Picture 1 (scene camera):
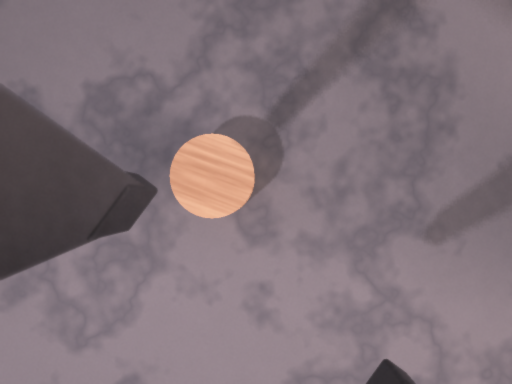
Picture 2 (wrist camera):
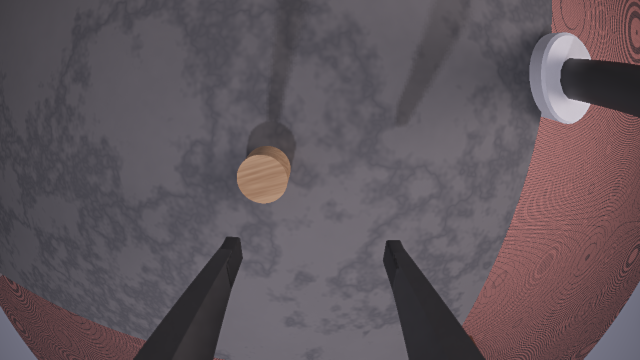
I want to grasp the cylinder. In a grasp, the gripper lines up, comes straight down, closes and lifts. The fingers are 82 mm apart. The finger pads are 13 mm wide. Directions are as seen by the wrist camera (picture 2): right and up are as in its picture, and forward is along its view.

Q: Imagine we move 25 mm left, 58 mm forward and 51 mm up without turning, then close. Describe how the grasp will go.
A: It's held firmly, and lifts cleanly.

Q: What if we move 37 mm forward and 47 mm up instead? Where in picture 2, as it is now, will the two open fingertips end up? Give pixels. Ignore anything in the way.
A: (255, 168) and (373, 170)

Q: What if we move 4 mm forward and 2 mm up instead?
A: (243, 242) and (382, 245)
